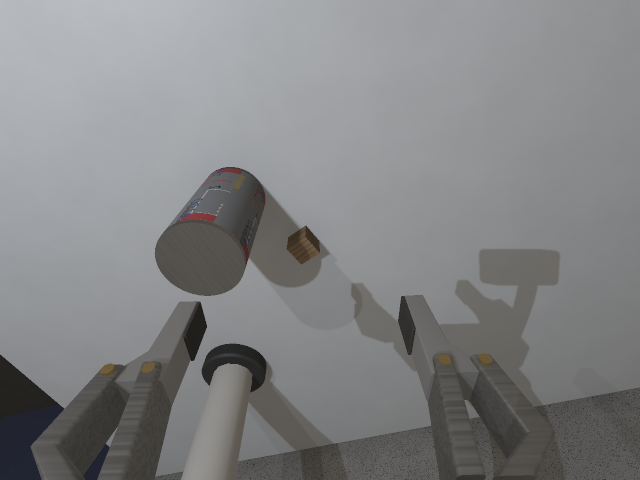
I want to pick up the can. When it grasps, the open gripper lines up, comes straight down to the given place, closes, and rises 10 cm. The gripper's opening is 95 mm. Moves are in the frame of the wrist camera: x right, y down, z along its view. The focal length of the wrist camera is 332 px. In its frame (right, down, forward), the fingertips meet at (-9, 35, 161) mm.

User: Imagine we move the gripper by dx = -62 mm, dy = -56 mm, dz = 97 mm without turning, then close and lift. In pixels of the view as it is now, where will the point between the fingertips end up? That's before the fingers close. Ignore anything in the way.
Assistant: (228, 212)

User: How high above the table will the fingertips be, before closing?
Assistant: 94 mm

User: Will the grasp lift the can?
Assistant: No.

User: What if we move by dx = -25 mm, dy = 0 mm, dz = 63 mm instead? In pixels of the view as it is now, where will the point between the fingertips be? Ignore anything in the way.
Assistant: (270, 291)

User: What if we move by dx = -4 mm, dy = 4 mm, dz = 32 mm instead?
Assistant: (298, 306)
